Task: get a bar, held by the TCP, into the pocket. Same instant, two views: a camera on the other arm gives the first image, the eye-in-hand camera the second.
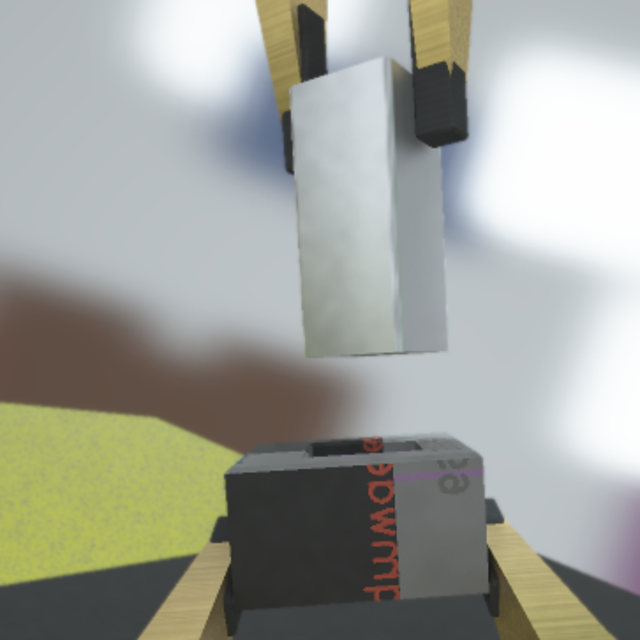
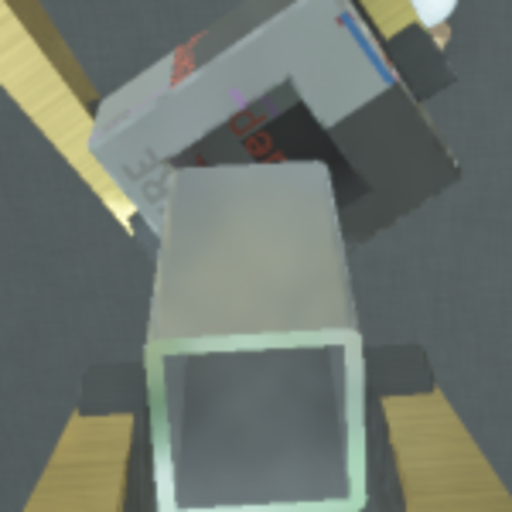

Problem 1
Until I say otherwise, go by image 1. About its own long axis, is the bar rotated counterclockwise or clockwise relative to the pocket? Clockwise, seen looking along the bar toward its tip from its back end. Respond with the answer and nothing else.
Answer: clockwise
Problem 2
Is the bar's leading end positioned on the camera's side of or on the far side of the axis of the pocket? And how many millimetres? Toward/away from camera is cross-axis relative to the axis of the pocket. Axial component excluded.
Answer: far side, 0.3 mm
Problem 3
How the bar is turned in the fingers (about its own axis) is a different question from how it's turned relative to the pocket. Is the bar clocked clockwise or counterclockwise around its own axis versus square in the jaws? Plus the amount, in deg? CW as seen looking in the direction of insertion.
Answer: 0°
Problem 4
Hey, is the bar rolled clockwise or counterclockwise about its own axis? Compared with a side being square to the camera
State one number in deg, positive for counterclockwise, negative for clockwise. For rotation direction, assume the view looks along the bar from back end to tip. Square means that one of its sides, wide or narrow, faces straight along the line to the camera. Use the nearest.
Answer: -30
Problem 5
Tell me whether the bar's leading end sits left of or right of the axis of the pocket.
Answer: right
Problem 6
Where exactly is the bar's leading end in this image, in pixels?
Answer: (378,354)
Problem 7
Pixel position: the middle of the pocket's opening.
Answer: (364,446)
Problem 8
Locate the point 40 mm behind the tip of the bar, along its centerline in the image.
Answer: (367,127)
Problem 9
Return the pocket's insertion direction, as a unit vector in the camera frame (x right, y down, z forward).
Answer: [0.06, 0.99, 0.08]
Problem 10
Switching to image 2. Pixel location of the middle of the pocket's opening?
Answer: (269,177)
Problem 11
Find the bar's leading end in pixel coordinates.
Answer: (252,238)
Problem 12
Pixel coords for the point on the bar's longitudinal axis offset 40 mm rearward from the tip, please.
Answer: (257,396)
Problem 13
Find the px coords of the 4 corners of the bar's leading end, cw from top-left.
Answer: (168,168), (328,160), (332,303), (180,312)
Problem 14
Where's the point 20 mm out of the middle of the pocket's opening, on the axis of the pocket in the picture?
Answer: (274,232)
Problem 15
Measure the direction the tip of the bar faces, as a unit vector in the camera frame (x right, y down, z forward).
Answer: [-0.05, -0.34, 0.94]
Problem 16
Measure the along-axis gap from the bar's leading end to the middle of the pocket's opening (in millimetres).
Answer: 16.6 mm
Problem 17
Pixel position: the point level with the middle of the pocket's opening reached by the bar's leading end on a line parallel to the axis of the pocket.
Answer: (250,192)
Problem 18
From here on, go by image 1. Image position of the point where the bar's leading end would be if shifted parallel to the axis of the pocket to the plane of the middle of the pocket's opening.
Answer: (383,444)
